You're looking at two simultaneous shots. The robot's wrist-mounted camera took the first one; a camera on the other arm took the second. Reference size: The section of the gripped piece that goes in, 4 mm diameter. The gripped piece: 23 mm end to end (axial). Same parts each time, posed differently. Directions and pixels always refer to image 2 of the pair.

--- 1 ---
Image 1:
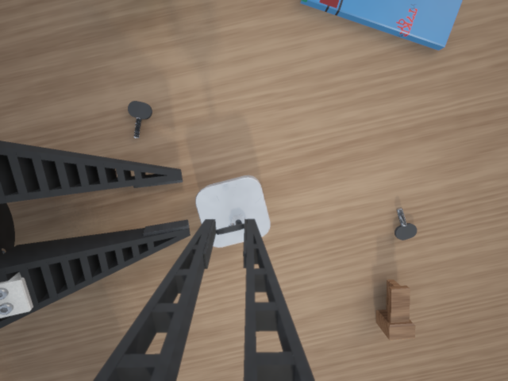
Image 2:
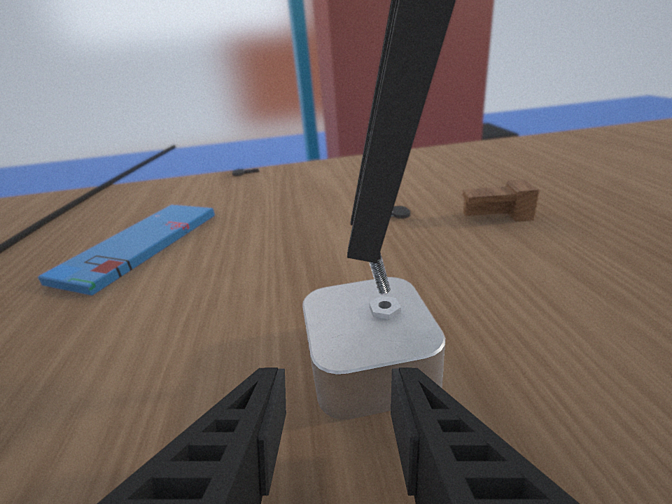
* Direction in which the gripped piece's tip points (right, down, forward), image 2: [0.28, 0.86, 0.42]

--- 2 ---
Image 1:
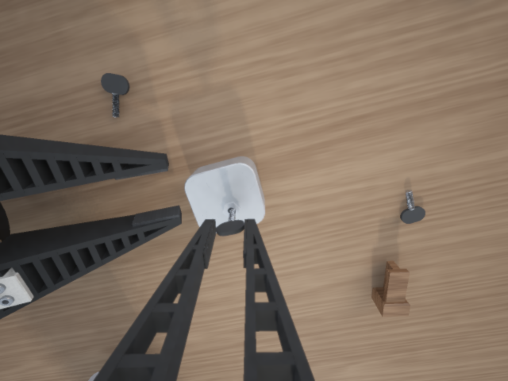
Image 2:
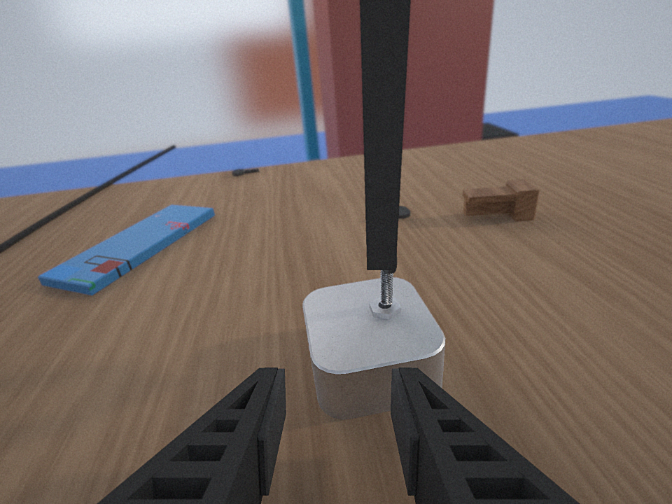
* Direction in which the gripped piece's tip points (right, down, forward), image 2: [0.04, 0.90, 0.44]

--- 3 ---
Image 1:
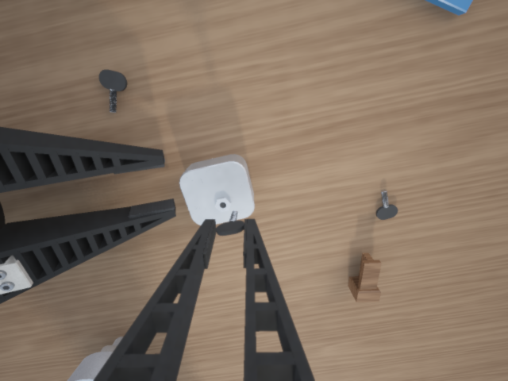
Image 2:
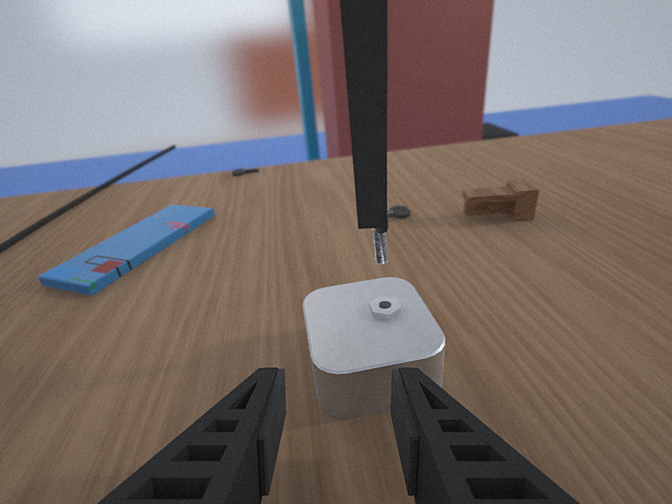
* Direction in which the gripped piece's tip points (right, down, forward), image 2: [0.13, 0.83, 0.53]

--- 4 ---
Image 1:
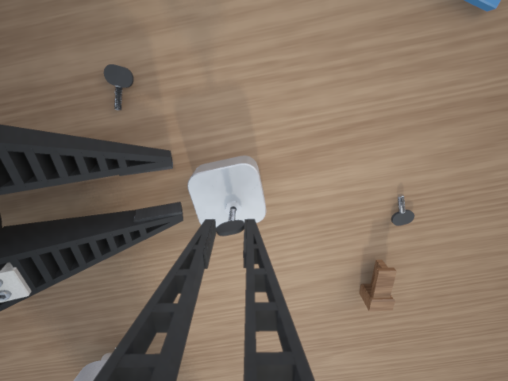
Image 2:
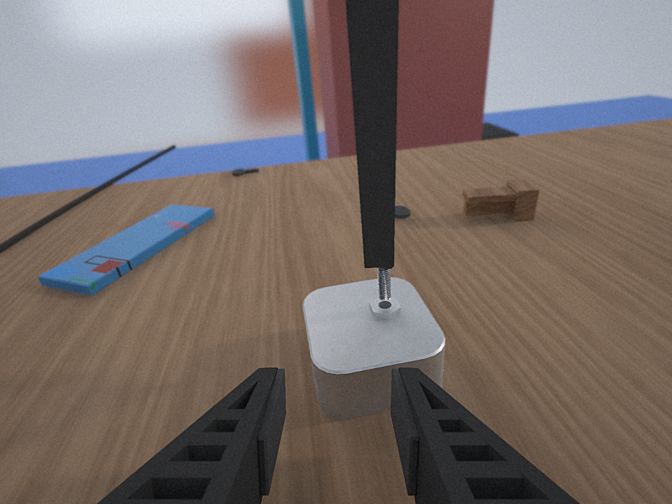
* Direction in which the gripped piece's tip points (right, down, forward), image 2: [0.08, 0.88, 0.48]
